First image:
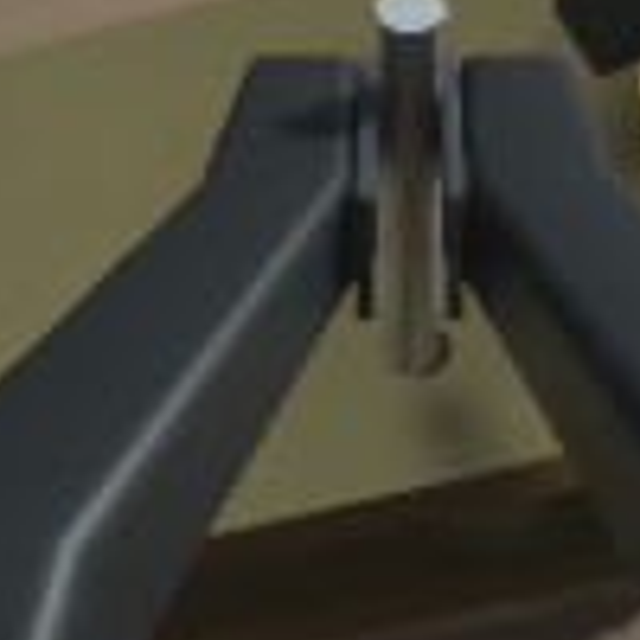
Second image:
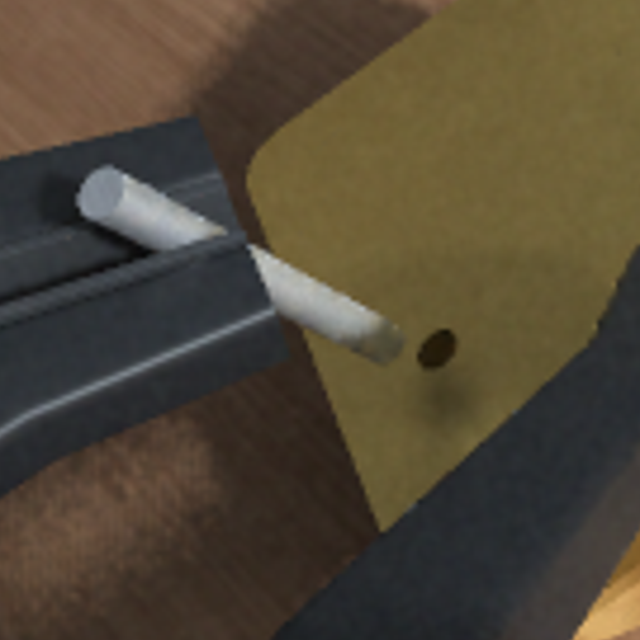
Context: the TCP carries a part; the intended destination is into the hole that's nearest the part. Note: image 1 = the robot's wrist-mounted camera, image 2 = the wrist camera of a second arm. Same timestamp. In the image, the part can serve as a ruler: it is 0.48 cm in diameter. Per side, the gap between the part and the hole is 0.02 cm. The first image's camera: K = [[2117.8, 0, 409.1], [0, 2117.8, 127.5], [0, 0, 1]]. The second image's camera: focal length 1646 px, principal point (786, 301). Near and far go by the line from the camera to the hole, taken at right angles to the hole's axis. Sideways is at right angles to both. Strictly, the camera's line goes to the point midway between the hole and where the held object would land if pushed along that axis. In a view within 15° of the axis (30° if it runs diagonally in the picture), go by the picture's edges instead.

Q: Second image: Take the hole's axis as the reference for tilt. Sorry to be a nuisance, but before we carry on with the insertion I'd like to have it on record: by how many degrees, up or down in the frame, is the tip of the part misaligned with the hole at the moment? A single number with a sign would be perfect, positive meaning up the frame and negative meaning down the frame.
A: +7°

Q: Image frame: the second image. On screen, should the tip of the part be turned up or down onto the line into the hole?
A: down

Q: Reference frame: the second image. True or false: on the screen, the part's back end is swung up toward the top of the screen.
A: False

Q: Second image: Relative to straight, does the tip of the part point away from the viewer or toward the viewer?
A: away

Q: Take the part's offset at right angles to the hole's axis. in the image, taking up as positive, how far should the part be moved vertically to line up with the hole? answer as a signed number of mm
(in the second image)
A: +3.3 mm

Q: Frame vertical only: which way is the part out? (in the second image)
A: Toward the bottom

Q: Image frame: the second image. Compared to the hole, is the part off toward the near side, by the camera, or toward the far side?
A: Toward the far side, 1.3 mm.
